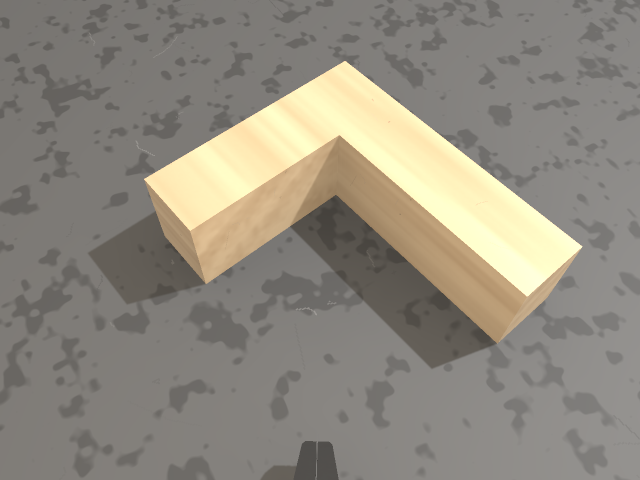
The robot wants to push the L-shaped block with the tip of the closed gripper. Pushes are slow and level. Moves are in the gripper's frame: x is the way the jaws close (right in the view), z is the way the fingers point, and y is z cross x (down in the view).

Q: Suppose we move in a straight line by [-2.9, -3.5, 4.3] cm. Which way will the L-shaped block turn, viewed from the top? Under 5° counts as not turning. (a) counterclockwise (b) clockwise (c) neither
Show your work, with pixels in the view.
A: The push goes from [316, 452] to [205, 216].
In the view, it goes mostly up.
The center of mass is at [356, 191]. Projected to the push's height, it's at [354, 203].
The push's line passes left of the center of mass.
Pushing up, left of the center of mass, turns it clockwise.
Answer: b
